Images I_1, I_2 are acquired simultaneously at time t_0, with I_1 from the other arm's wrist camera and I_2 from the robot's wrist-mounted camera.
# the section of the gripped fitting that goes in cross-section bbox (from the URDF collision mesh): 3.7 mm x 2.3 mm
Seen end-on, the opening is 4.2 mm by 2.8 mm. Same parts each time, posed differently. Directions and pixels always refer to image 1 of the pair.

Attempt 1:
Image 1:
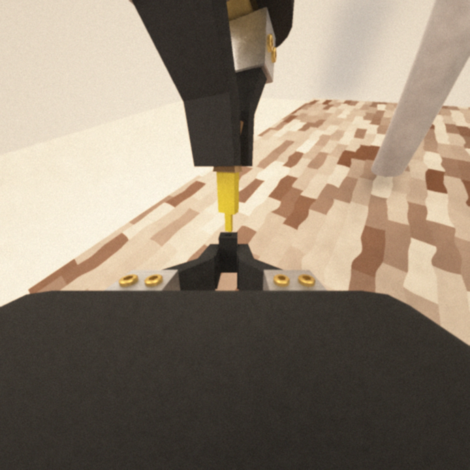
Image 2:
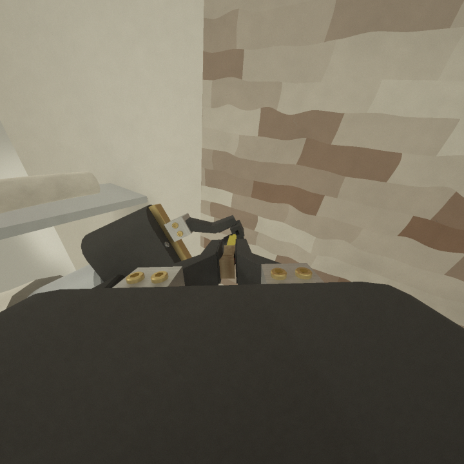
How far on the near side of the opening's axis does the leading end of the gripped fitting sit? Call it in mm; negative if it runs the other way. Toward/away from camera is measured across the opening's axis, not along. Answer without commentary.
3
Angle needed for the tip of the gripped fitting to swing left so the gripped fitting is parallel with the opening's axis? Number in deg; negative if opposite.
-0.7
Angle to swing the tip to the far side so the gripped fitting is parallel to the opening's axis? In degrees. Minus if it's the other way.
-4.1
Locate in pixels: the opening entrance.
(228, 234)
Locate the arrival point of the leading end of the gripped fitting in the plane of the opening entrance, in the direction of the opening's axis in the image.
(229, 236)

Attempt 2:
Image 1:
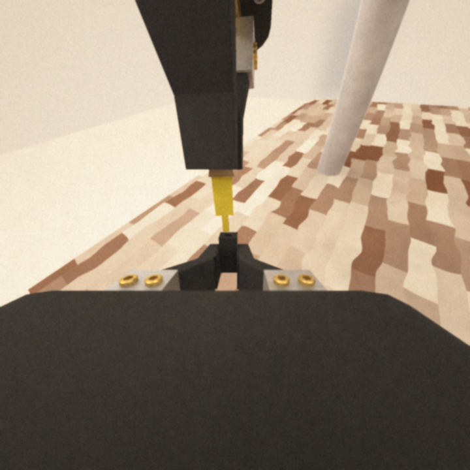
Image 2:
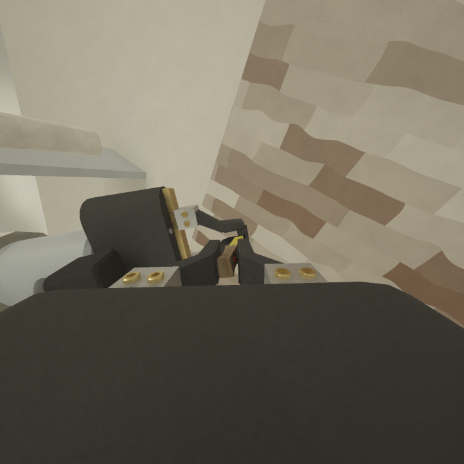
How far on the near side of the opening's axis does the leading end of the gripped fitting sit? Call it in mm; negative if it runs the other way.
1
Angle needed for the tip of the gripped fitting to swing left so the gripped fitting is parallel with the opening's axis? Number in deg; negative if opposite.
1.9
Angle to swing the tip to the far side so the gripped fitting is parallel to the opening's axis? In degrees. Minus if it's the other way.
-12.0
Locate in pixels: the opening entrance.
(228, 234)
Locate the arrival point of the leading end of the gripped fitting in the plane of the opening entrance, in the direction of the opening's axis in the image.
(226, 235)

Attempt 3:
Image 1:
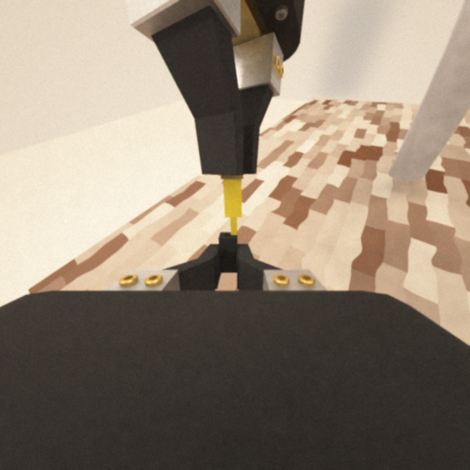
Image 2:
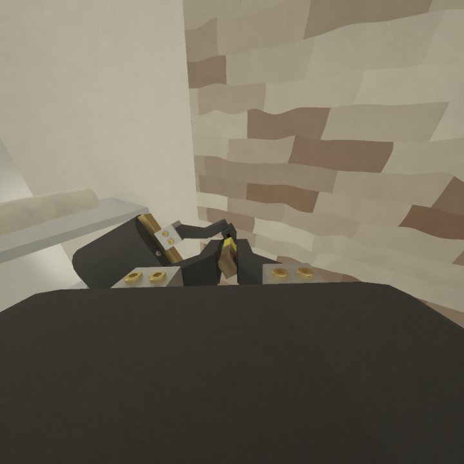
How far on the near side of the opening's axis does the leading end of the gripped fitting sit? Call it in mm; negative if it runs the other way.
0
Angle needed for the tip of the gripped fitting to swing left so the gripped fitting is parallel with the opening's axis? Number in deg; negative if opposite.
0.5
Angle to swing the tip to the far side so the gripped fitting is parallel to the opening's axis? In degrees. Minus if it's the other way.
1.0
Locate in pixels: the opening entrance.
(228, 234)
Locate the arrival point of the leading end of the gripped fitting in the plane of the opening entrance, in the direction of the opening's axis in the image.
(234, 234)
